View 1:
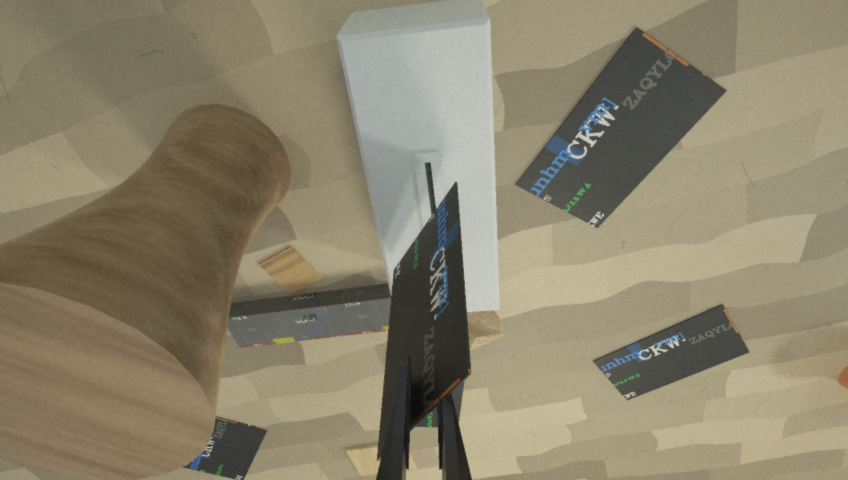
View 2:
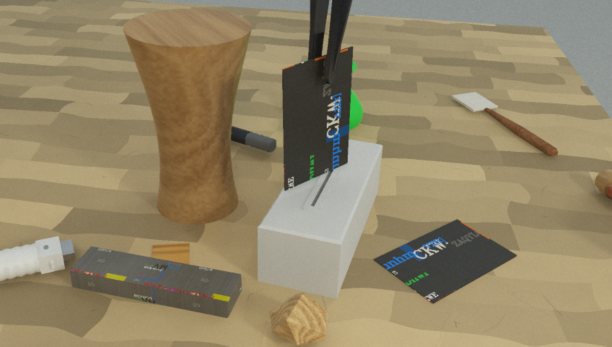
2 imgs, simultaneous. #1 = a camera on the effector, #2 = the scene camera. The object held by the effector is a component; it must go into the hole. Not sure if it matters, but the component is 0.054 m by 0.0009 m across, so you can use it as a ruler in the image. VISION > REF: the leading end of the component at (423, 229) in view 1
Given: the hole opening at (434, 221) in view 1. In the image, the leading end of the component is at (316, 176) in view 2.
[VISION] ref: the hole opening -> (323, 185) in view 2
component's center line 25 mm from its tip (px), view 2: (317, 144)

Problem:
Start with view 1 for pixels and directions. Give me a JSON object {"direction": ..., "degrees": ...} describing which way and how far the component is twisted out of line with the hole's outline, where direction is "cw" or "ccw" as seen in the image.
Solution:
{"direction": "cw", "degrees": 35}

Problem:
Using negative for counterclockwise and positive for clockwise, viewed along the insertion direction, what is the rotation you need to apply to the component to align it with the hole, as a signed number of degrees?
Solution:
-35°
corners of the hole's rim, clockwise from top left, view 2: (332, 165), (335, 166), (314, 206), (310, 205)
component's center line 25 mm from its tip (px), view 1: (422, 270)

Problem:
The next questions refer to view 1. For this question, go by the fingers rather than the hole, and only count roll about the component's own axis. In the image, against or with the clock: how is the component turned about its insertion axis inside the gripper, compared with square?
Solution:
with the clock

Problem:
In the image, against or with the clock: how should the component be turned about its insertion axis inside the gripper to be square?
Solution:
against the clock

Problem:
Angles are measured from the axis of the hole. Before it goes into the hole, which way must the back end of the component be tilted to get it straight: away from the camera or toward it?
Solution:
The back end must be tilted 4° toward the camera.

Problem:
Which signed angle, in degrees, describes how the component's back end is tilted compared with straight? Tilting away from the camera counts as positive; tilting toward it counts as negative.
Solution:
+4°
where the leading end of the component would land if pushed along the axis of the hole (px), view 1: (423, 221)
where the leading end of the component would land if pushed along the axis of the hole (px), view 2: (316, 183)
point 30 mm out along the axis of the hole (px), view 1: (435, 265)
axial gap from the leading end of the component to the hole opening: 5.5 mm
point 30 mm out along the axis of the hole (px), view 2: (326, 145)
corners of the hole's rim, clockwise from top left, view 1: (424, 162), (430, 162), (443, 270), (438, 271)

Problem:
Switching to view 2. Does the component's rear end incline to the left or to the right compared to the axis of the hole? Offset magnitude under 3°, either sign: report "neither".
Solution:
neither
